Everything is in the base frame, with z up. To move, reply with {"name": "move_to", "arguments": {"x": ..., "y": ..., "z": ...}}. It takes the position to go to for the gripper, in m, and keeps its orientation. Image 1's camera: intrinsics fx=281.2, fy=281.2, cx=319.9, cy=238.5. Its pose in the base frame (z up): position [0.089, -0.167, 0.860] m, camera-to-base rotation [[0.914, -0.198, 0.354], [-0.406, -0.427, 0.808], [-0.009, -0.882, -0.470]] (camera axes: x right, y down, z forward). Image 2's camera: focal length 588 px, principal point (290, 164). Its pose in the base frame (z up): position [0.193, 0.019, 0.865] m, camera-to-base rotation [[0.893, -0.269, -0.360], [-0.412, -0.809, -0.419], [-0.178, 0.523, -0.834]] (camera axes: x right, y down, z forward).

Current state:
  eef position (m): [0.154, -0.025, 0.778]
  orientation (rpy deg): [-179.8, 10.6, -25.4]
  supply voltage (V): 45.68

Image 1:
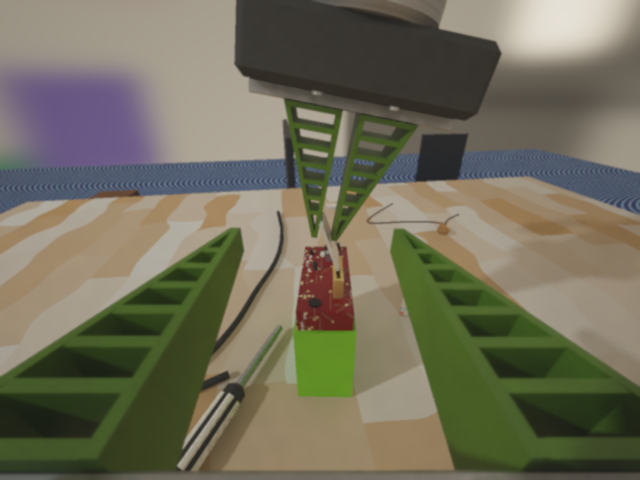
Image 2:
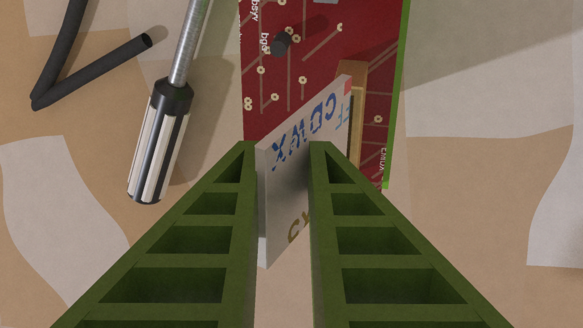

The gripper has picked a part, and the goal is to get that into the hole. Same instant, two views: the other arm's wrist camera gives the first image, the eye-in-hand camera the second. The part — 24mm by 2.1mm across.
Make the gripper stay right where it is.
{"name": "move_to", "arguments": {"x": 0.154, "y": -0.025, "z": 0.778}}
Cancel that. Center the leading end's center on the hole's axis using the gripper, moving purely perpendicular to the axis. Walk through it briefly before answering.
Now at [0.154, -0.025, 0.778]
Move by [-0.002, -0.005, 0.000]
x: 0.154 - 0.002 = 0.152
y: -0.025 - 0.005 = -0.030
z: 0.778 + 0.000 = 0.778
Final answer: {"name": "move_to", "arguments": {"x": 0.152, "y": -0.030, "z": 0.778}}
